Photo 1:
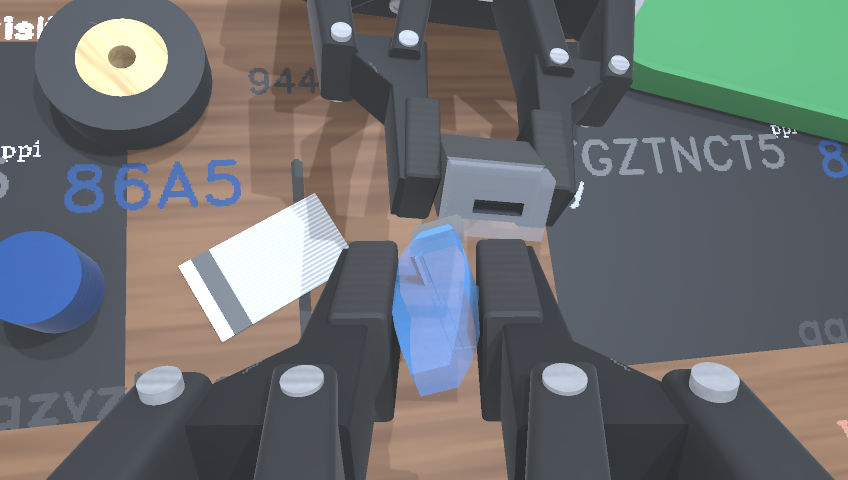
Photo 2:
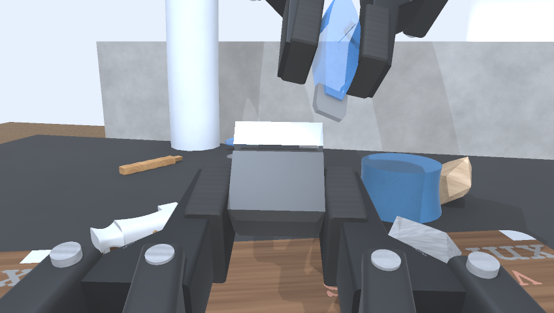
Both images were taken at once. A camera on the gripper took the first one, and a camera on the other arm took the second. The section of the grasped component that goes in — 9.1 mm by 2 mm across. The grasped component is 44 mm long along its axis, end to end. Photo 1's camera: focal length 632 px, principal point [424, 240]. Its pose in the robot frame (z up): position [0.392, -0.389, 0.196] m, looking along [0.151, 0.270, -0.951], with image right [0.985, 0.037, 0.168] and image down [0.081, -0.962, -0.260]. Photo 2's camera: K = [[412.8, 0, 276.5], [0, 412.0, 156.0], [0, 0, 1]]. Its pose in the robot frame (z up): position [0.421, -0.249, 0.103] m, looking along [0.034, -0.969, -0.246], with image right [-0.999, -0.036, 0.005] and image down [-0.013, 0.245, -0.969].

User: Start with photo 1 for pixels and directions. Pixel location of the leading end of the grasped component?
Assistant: [438, 223]
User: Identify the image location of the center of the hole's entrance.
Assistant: [498, 208]
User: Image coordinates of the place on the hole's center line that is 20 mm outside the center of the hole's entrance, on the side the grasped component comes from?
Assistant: [522, 259]
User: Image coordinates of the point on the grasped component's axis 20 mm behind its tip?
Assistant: [437, 280]
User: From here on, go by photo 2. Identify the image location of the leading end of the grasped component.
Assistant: [328, 116]
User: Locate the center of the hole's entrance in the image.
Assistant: [279, 136]
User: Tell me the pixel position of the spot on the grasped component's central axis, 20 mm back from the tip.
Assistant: [335, 58]
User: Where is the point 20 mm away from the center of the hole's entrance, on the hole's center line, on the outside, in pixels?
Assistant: [281, 74]
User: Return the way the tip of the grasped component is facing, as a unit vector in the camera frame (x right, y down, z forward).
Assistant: [-0.15, 0.86, -0.48]
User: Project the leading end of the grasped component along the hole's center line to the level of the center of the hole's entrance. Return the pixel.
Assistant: [329, 139]
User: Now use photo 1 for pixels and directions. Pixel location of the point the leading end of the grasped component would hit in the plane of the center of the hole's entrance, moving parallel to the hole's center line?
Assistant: [433, 207]
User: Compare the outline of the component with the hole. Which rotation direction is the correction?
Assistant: Clockwise
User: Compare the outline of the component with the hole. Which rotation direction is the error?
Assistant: Counterclockwise
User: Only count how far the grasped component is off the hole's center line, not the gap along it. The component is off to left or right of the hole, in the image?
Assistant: Left
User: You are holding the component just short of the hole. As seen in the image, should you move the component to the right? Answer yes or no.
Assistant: Yes
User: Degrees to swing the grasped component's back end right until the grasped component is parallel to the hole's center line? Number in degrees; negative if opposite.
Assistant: 6
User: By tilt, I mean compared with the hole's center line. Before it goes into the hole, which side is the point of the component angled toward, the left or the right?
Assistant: It's angled toward the right.
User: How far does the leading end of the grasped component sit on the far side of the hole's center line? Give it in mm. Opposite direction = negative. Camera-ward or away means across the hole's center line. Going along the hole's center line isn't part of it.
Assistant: -5
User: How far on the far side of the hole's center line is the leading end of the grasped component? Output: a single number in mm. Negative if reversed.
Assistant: -5
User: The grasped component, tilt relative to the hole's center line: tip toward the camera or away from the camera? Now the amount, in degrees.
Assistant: 3° away
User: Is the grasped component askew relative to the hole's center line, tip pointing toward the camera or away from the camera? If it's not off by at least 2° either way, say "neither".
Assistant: Away
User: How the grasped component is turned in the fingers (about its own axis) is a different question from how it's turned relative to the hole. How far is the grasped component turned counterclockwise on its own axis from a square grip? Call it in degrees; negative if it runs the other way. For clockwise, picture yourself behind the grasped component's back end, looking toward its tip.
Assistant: 17
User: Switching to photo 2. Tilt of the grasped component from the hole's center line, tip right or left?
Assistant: Left
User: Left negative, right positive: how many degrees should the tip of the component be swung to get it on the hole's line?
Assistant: 7°
